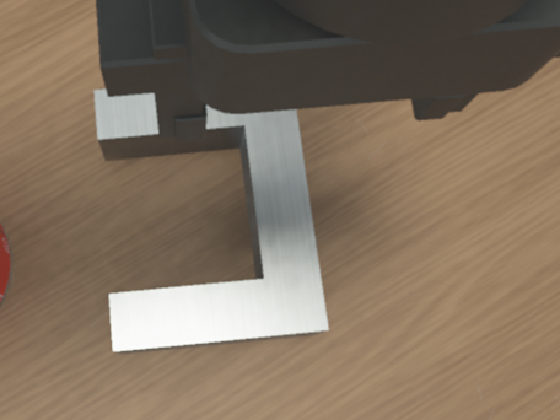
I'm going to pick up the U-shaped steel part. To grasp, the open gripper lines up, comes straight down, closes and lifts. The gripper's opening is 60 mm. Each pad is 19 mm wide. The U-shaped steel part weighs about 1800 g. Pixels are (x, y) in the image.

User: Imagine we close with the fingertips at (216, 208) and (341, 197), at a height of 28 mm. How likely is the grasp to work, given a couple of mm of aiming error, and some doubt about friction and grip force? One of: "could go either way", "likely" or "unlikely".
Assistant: could go either way
